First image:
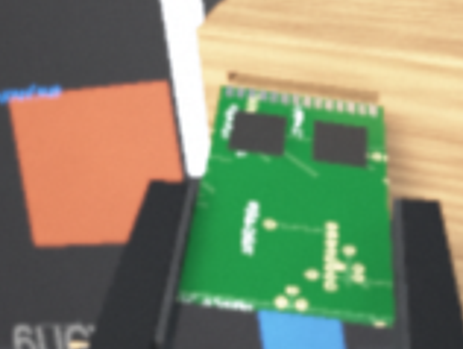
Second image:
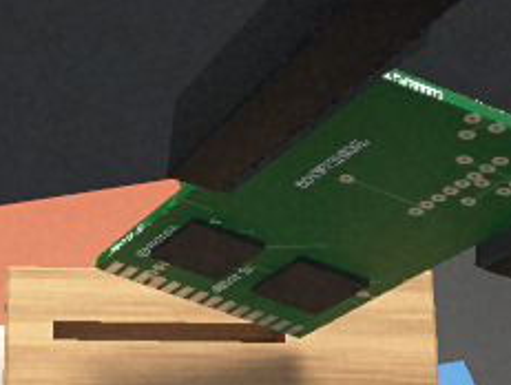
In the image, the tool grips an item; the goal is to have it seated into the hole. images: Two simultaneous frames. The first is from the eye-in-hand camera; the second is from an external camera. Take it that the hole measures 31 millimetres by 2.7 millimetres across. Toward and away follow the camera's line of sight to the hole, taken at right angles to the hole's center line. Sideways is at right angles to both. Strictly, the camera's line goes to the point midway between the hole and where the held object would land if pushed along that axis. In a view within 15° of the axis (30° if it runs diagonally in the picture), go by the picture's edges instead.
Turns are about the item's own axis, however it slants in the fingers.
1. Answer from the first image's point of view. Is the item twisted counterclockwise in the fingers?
no

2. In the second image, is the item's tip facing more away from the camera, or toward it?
away

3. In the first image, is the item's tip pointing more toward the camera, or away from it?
away
